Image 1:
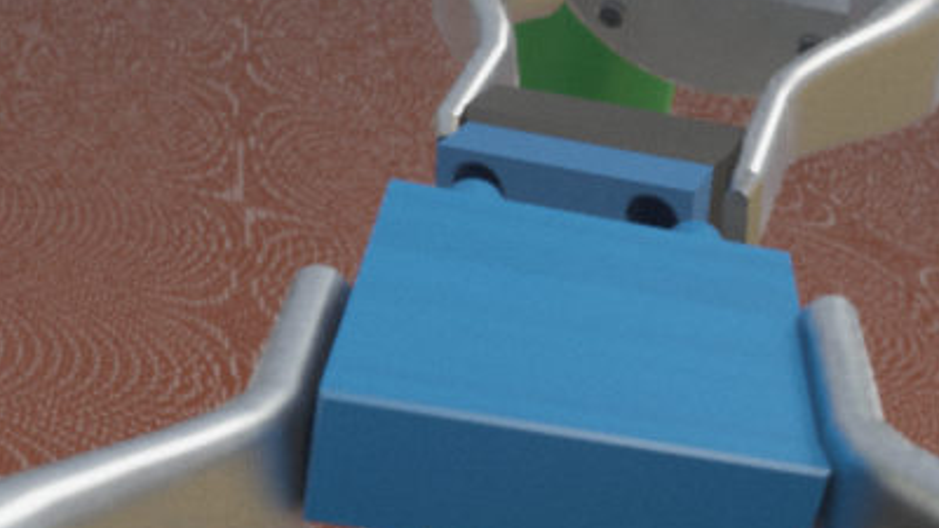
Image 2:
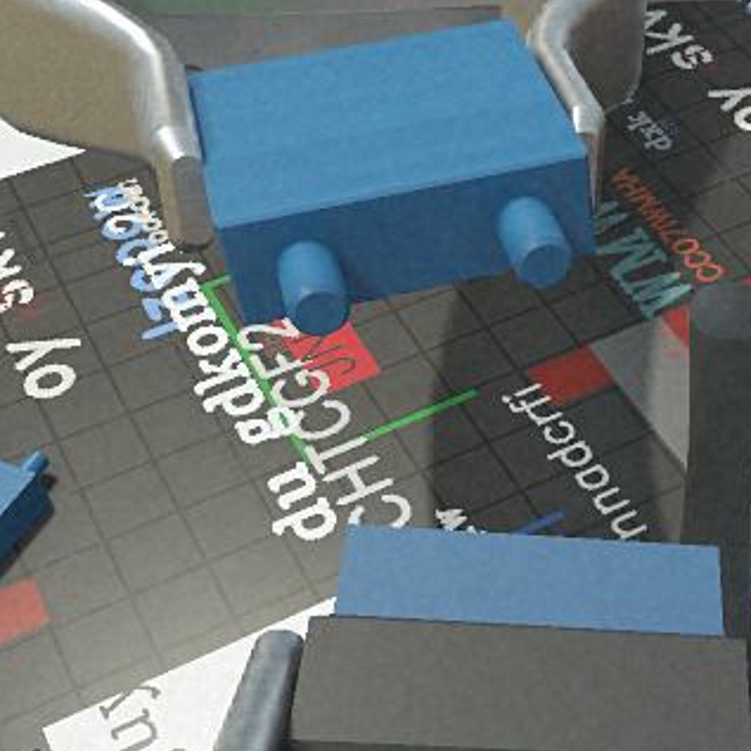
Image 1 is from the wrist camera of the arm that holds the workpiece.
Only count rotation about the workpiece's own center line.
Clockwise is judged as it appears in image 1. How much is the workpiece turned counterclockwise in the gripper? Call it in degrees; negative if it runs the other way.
-8
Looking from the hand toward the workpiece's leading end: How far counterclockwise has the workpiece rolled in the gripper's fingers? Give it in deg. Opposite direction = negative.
-8
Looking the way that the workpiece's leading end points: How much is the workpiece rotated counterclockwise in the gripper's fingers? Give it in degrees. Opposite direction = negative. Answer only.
-8
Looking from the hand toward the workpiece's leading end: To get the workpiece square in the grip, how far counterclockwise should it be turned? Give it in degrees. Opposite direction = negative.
+8
